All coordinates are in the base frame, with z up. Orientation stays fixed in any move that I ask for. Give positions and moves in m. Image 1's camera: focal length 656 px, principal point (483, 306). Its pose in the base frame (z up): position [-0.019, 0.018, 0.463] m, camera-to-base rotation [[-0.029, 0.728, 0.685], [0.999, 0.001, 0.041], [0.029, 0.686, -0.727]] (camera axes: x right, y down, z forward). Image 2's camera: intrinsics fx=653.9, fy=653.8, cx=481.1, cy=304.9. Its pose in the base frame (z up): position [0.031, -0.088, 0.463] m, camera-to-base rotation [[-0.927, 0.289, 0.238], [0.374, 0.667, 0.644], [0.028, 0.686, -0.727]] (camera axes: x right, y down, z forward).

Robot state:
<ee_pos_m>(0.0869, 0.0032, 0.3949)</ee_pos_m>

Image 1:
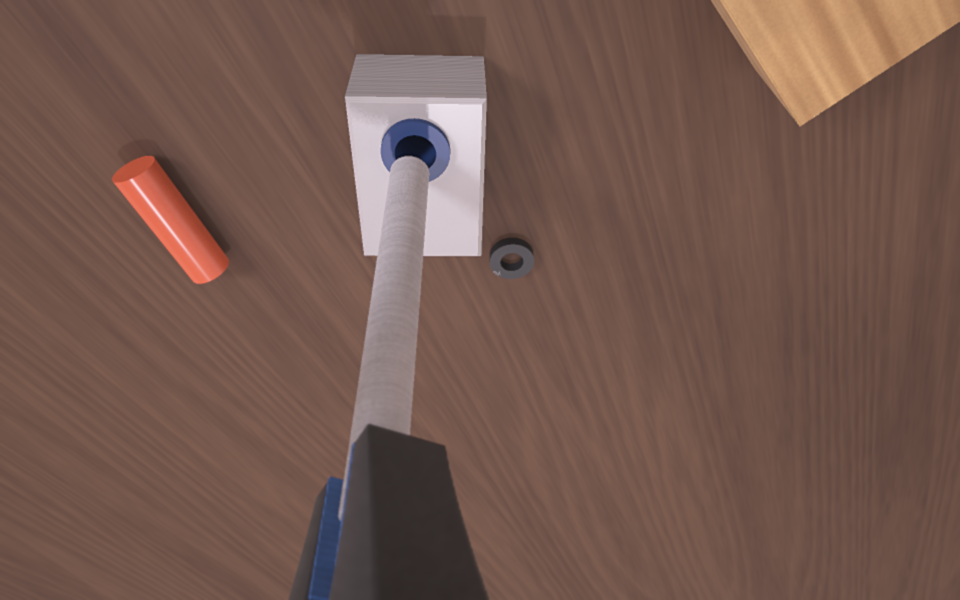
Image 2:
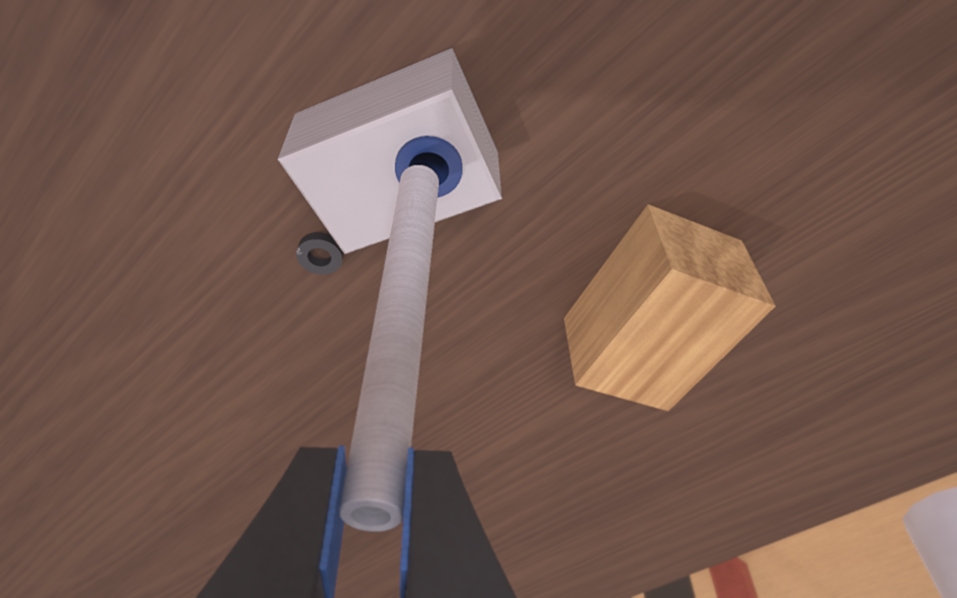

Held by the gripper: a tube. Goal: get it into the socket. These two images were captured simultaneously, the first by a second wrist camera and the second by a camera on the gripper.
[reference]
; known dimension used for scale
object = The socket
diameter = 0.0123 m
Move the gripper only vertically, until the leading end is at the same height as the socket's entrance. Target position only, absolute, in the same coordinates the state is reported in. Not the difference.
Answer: (0.0869, 0.0032, 0.3877)
